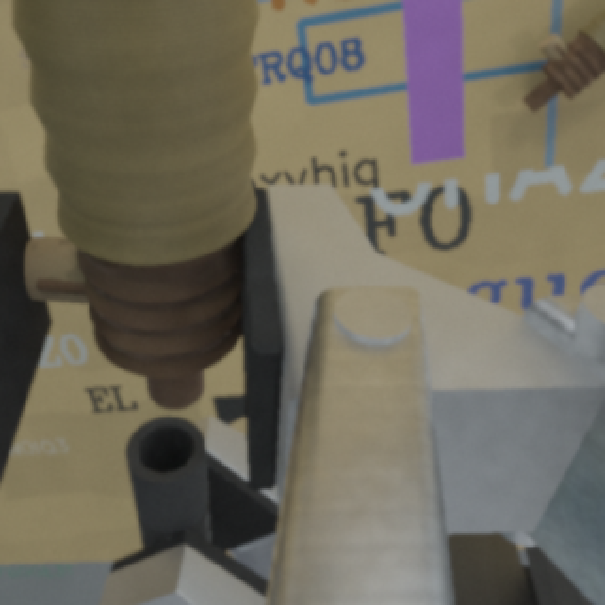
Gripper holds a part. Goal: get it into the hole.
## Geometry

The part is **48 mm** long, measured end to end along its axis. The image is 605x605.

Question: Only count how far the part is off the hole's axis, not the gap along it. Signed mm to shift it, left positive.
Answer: 2.0 mm
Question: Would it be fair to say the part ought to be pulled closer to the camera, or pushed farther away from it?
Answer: pushed
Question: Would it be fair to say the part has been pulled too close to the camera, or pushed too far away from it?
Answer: pulled
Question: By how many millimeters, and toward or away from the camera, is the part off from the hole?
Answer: 3.6 mm toward the camera.
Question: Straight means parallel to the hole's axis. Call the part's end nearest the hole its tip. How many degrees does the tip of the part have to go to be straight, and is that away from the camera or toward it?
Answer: 2°, toward the camera
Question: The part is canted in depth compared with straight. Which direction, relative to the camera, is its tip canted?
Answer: Away from the camera
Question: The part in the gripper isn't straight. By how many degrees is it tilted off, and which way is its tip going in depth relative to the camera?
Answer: 2°, tip away from the camera
